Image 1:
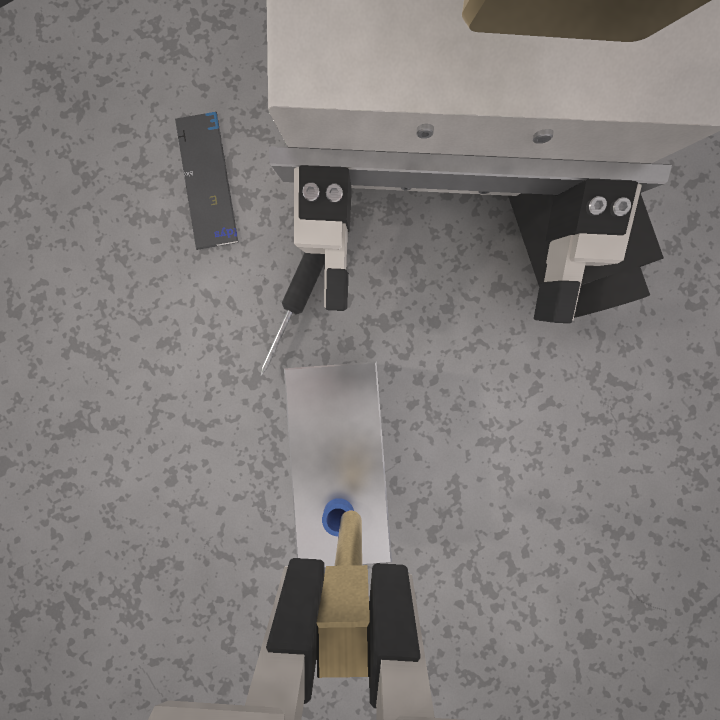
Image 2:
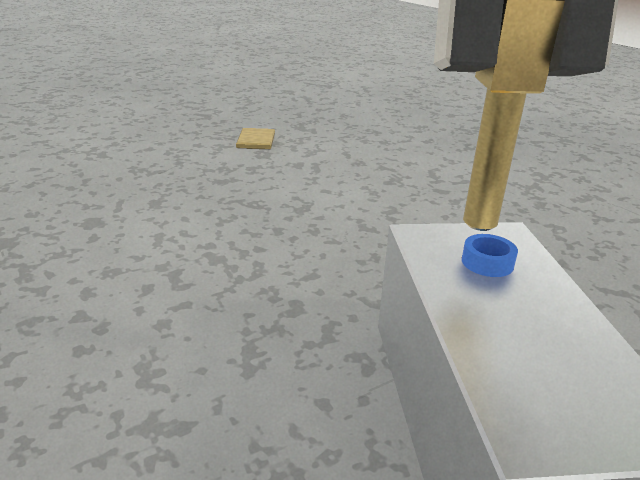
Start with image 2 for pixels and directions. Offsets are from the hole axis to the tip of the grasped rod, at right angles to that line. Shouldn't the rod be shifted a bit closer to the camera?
No

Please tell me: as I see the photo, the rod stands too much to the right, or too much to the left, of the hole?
Too much to the left

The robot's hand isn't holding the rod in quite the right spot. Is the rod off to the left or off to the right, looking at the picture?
It's off to the left.

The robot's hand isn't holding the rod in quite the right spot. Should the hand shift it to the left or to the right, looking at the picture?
It should shift it to the right.
